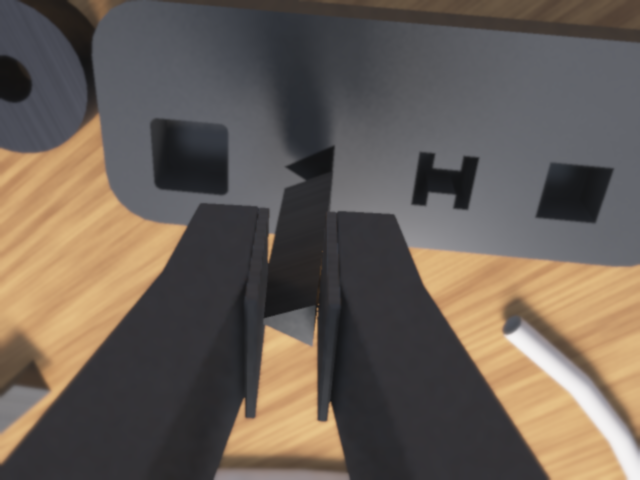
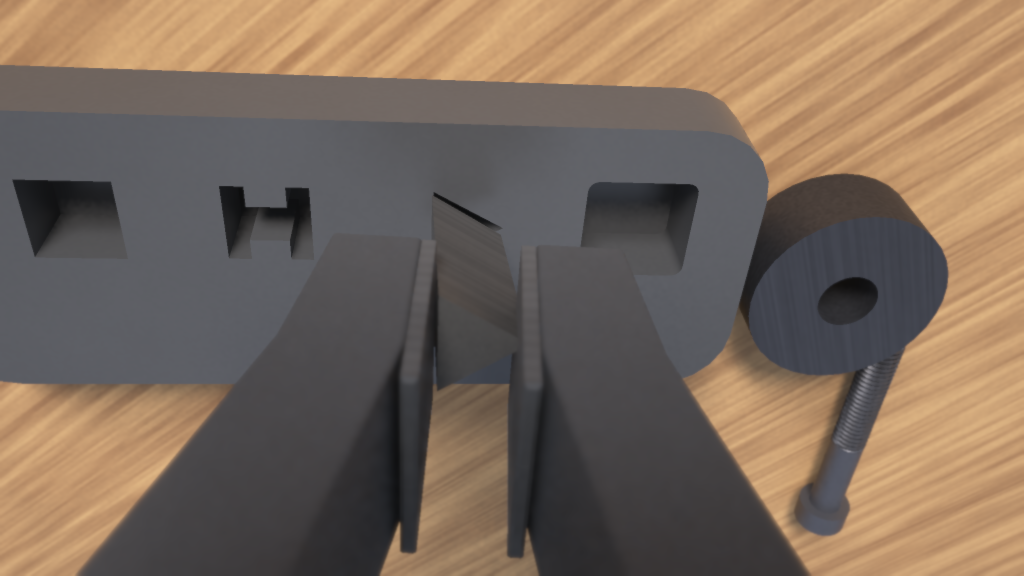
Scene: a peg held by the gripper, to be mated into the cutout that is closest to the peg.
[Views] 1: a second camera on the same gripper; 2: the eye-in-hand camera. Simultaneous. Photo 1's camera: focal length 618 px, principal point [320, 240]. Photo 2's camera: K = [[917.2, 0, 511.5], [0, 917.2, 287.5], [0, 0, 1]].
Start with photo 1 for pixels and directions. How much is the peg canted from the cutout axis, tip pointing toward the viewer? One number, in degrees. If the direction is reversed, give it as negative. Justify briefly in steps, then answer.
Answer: Tip at [315, 191]
30 mm back along its center line: [295, 319]
If it were straight, that would be at [299, 282]
The difference has a component of 40.2 px away from the viewer
At about 5.56 px/mm, that's 40.2 / 5.56 = 7.2 mm
Its rear end leans asin(7.2 / 30) = 14° that way, so its tip points toward the viewer
Answer: 14
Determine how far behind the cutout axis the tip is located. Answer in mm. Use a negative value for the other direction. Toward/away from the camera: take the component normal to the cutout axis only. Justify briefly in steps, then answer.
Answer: Photo 1: tip at [315, 191], cutout at [316, 169]
Photo 2: tip at [454, 234], cutout at [456, 227]
Let g be the gap along the axis, d the offset away from photo 1's camera, and s the offset to the right in photo 1
s ≈ 0.6 mm
In photo 1 it looks 3.9 mm out along the axis: 0.41 g + 0.91 d - 0.01 s = 3.9
In photo 2 it looks 0.8 mm out along the axis: 0.55 g - 0.83 d - 0.14 s = 0.8
Solving: g = 4.8 mm, d = 2.1 mm
Answer: 2.1
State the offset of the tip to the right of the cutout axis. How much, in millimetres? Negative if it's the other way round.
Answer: 0.6
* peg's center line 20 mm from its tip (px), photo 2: [462, 297]
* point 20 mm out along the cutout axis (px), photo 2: [460, 323]
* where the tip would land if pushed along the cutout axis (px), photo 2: [453, 213]
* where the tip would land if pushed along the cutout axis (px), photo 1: [317, 180]
